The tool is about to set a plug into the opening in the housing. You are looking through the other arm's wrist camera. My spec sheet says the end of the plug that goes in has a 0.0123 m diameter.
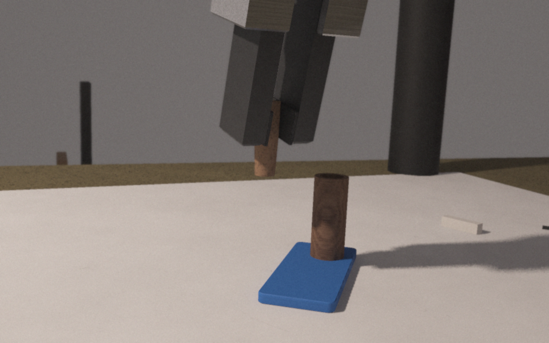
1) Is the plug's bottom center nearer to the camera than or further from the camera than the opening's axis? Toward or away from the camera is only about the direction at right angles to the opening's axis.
nearer

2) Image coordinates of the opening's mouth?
(331,176)

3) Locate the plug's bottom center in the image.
(264,174)

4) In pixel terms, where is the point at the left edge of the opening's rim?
(319,175)

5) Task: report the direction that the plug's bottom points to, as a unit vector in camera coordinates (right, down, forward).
[-0.04, 0.98, 0.18]

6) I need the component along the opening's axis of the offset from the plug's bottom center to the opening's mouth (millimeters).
2.2

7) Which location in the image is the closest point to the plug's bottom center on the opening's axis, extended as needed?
(332,172)

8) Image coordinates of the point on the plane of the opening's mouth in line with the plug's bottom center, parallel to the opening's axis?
(264,178)

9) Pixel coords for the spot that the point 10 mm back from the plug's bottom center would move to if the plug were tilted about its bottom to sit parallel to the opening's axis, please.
(265,155)
